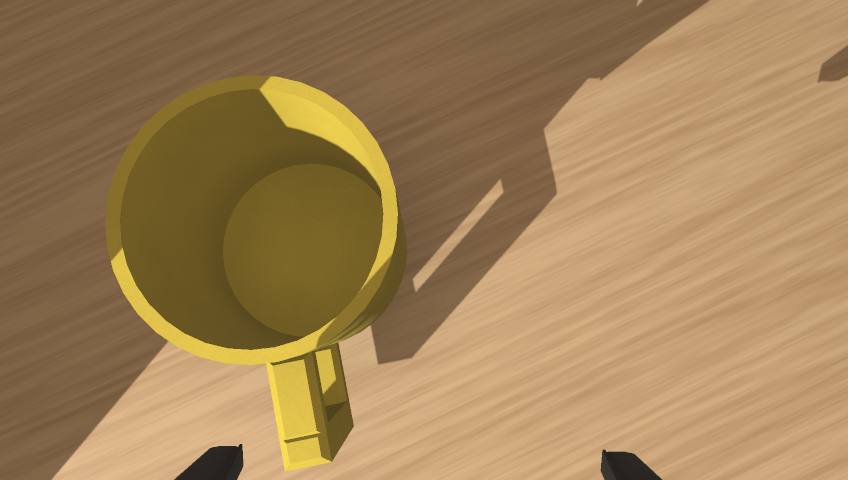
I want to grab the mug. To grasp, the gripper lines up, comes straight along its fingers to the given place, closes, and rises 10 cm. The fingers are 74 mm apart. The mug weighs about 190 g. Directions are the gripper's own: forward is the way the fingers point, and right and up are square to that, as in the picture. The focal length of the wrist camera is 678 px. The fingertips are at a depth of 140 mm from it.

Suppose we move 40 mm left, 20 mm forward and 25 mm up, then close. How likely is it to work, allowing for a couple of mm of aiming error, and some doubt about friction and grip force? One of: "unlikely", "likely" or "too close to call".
unlikely

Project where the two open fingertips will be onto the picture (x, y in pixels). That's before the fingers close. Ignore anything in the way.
(82, 303) and (409, 307)

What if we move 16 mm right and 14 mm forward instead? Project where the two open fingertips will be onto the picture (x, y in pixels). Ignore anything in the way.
(327, 422) and (655, 427)

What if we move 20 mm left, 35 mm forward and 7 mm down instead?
(205, 404) and (490, 408)
